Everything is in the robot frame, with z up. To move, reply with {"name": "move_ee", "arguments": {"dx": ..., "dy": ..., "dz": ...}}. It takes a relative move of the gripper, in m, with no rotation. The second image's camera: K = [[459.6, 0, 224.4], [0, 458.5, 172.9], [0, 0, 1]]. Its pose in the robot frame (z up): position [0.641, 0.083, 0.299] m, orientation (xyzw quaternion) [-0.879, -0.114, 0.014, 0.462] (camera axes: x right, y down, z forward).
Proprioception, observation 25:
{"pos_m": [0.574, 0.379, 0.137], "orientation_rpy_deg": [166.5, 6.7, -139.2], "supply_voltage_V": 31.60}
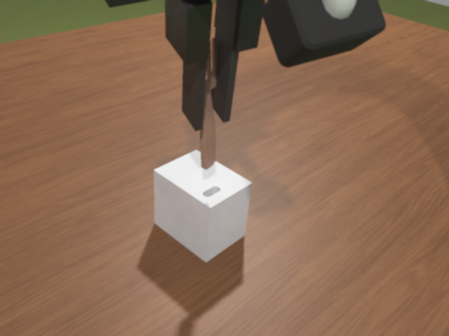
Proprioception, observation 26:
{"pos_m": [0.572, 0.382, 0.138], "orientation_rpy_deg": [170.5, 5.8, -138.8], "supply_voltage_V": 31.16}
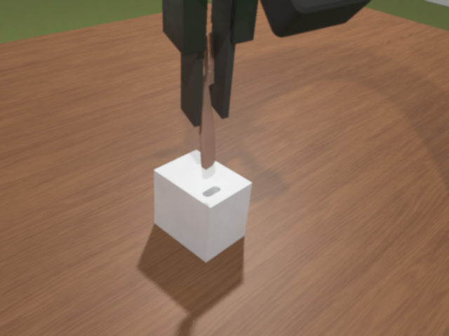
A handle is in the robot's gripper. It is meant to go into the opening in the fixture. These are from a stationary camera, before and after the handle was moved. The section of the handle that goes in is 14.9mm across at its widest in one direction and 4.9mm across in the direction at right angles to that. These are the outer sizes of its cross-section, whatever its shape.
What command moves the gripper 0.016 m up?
{"name": "move_ee", "arguments": {"dx": 0.000, "dy": 0.000, "dz": 0.016}}
